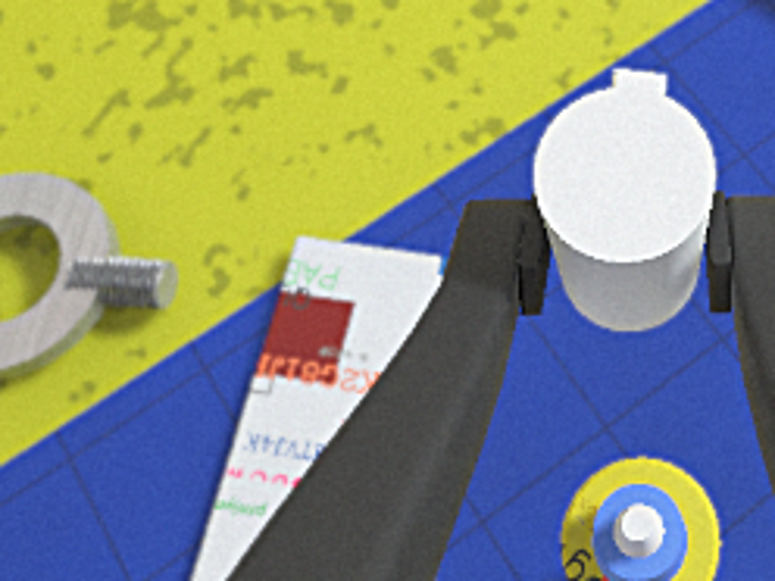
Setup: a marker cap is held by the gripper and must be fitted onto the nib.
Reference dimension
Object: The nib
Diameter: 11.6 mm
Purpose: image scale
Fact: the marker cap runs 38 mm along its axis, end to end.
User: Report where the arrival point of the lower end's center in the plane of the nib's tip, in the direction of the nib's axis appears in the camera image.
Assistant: (629, 265)
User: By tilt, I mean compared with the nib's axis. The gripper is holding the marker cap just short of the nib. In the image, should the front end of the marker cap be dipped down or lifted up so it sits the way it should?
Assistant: down
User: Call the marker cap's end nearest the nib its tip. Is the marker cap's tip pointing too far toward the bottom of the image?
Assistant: No
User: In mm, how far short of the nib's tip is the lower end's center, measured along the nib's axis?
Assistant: Hard to tell when looking along the axis: about 0 to 9 mm. A side view would settle it.
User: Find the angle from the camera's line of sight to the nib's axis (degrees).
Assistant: 7
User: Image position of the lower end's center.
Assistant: (629, 261)
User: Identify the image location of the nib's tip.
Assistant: (637, 524)
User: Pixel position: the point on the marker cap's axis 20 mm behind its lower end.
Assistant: (627, 219)
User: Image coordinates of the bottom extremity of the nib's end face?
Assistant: (637, 540)
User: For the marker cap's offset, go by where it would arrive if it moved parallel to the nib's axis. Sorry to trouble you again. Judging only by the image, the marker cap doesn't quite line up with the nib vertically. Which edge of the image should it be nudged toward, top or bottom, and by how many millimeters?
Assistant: Bottom, 29.9 mm
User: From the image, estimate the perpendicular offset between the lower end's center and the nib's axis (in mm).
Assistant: 29.9
